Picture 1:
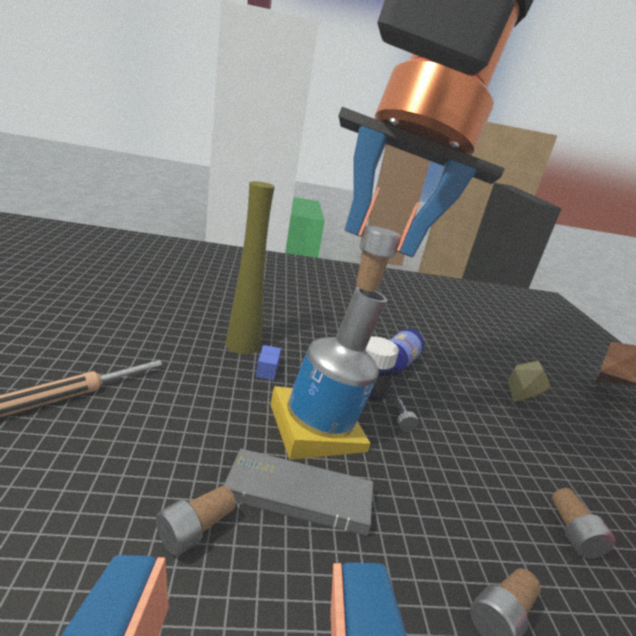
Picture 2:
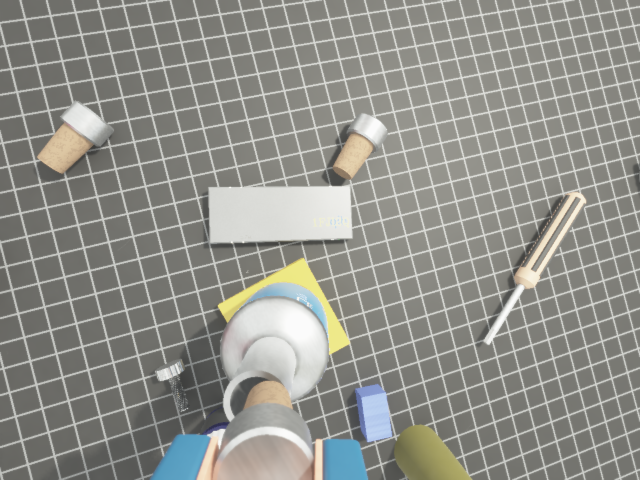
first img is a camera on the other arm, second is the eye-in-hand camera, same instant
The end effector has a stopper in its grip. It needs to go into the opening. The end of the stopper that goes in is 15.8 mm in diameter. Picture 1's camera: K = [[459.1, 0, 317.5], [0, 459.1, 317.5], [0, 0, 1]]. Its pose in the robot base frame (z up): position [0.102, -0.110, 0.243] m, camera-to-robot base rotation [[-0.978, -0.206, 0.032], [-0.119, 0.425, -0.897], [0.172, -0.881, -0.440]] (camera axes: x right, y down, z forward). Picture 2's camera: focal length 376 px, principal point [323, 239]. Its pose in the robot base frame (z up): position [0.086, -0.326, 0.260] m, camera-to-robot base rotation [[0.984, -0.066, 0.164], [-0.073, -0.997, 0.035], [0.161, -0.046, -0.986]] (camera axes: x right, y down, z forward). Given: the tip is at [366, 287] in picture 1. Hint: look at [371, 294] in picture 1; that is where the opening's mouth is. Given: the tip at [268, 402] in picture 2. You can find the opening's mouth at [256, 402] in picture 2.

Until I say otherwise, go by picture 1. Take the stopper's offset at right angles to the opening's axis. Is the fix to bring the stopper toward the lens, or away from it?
Away from the lens, 2.0 mm.
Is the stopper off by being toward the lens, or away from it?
Toward the lens, 2.0 mm.
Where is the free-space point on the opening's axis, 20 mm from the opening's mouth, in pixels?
[384, 264]
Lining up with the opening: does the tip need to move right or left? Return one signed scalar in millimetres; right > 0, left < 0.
+4.3
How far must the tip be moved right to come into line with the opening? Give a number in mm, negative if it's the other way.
+4.3
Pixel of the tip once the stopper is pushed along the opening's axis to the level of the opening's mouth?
[364, 292]
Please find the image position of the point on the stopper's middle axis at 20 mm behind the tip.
[375, 255]
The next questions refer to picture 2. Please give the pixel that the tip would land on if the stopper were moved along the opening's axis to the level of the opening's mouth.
[270, 396]
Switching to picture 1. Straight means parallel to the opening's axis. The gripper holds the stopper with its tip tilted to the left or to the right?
The tip is tilted to the right.
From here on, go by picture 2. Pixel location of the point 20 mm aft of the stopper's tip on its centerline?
[266, 439]
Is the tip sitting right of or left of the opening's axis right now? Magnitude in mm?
3.6 mm right
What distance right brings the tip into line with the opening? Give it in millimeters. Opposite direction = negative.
-3.6
